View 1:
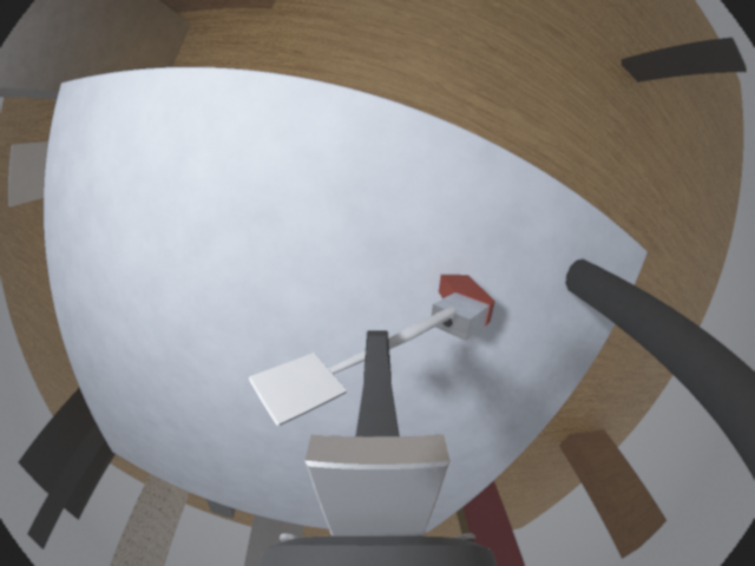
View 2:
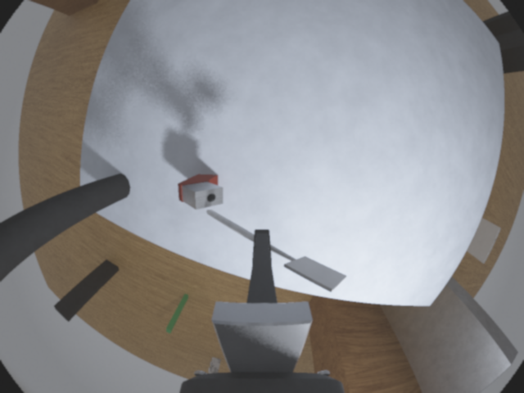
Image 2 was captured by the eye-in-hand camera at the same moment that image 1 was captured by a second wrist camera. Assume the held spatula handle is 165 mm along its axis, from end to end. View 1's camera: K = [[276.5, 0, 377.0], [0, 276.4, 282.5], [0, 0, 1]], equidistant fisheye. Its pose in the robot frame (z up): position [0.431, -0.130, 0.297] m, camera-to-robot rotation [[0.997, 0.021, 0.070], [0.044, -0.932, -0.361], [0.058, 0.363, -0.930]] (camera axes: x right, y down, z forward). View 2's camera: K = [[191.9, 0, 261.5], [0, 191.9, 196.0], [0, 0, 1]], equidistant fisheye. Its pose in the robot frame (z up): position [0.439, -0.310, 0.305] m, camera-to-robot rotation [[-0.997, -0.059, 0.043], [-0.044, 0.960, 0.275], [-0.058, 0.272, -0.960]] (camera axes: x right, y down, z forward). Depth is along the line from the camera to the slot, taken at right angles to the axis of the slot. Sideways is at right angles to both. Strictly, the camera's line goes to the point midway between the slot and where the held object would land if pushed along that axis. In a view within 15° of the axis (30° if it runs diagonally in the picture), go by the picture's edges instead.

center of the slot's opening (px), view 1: (446, 321)
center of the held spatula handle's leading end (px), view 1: (454, 310)
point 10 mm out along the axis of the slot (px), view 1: (440, 325)
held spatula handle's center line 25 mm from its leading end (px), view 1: (437, 319)
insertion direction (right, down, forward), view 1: [0.71, -0.22, 0.66]
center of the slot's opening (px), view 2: (211, 197)
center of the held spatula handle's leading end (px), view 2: (208, 211)
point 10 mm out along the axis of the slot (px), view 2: (215, 199)
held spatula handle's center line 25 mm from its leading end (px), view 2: (219, 218)
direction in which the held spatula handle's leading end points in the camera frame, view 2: [-0.71, -0.25, 0.65]
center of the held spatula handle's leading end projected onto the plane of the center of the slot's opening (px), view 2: (207, 210)
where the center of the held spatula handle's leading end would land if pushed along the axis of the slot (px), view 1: (456, 309)

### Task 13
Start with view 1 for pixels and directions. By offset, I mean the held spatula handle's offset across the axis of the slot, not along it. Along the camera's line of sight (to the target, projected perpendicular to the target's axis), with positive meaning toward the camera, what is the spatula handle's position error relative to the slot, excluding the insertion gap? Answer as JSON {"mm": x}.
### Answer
{"mm": 15.4}

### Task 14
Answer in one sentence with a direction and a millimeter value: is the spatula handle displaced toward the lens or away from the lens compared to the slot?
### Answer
It is displaced 15.4 mm toward the lens.

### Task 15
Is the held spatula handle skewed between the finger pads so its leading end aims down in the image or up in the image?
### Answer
down

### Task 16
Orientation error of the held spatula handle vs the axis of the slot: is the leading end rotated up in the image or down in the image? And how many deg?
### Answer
1 degree down

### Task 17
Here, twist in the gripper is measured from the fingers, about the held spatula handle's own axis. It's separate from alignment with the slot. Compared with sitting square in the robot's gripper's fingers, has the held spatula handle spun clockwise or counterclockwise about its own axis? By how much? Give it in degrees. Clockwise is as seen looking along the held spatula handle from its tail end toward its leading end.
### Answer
Can't tell exactly from this view: somewhere between 30 degrees clockwise and 3 degrees counterclockwise. I'd look again from closer, or from another side.

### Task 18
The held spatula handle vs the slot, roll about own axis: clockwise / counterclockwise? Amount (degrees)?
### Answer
Hard to tell from this view: somewhere between 31 degrees clockwise and 2 degrees counterclockwise. A closer look or another angle would help.

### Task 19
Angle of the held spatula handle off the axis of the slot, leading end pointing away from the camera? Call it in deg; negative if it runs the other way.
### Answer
1

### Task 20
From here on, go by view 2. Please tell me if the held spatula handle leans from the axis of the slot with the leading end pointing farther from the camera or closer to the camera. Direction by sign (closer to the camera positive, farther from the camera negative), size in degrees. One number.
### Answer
1

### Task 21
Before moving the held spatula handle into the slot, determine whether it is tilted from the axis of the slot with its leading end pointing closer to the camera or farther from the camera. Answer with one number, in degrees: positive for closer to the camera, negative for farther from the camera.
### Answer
1

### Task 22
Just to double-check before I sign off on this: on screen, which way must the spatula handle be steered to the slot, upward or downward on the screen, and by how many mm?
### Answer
Upward, 16.0 mm

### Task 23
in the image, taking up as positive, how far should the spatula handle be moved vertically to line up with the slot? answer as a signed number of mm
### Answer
+16.0 mm
